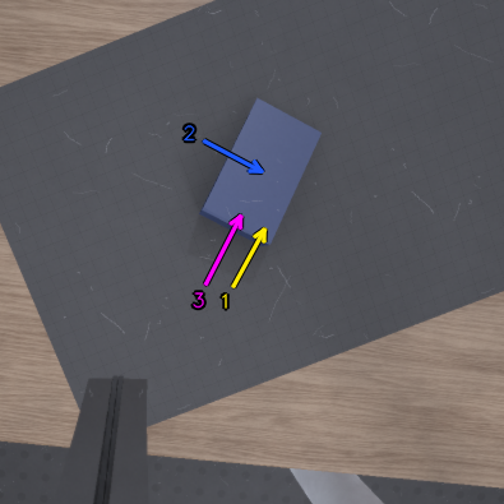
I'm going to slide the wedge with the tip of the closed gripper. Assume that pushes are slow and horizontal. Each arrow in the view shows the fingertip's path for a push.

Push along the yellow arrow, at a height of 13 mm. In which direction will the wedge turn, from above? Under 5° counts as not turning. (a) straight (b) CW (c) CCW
c
